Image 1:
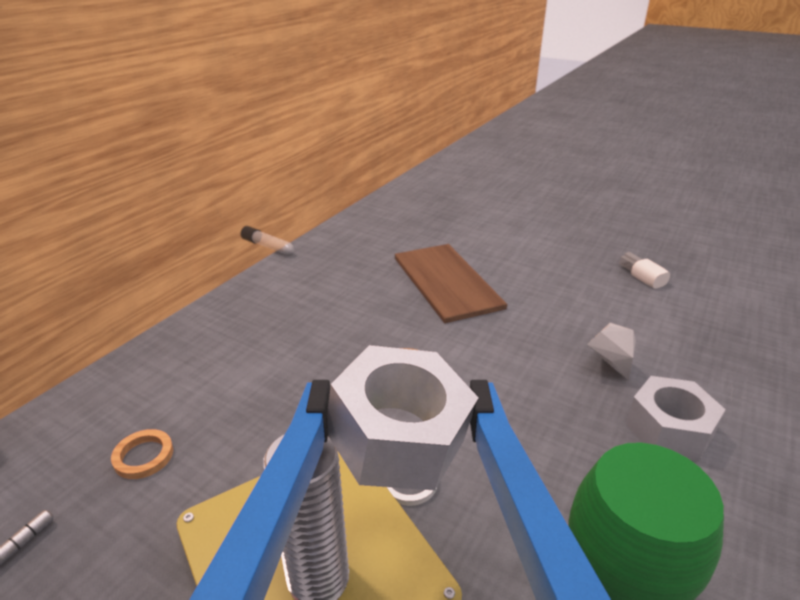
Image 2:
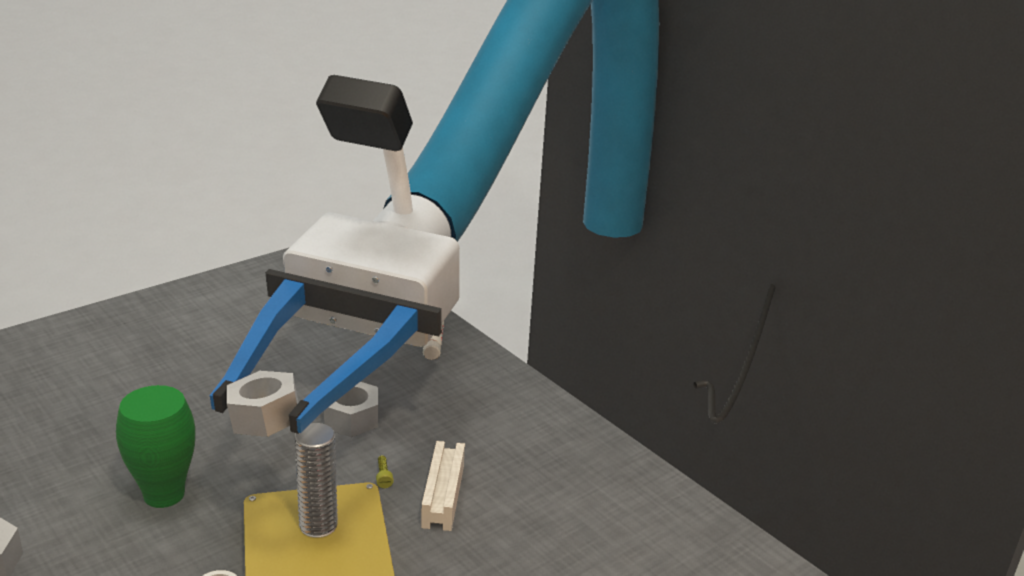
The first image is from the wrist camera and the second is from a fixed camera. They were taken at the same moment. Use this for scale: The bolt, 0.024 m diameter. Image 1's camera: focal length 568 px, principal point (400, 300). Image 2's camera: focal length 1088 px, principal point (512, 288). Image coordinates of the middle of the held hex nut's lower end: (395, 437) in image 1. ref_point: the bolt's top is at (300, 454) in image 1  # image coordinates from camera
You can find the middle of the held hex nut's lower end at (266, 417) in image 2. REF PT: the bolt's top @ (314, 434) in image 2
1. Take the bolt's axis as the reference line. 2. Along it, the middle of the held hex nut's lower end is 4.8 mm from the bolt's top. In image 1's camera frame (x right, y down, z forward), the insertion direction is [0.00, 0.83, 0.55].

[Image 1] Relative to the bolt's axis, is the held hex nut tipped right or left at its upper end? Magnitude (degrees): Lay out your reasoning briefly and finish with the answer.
Bottom at (395, 437)
20 mm back along its center line: (405, 392)
If it were straight, that would be at (394, 390)
The difference has a component of 10.5 px right
At about 3.35 px/mm, that's 10.5 / 3.35 = 3.1 mm
Its upper end leans asin(3.1 / 20) = 9° that way, so its bottom points left
Answer: 9° right

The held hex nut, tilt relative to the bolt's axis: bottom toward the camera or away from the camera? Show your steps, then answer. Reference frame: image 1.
Bottom at (395, 437)
20 mm back along its center line: (405, 392)
If it were straight, that would be at (394, 390)
The difference has a component of 2.3 px toward the camera
At about 2.33 px/mm, that's 2.3 / 2.33 = 1.0 mm
Its upper end leans asin(1.0 / 20) = 3° that way, so its bottom points away from the camera
Answer: away
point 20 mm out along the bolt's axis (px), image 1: (294, 408)
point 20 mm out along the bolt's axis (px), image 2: (313, 406)
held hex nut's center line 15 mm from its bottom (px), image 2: (262, 396)
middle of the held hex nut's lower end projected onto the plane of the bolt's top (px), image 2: (267, 424)
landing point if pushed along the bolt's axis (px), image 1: (395, 447)

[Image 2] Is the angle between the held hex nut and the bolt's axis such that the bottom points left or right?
right

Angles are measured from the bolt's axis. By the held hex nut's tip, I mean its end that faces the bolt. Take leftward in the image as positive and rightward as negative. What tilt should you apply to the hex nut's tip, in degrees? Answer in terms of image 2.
7°
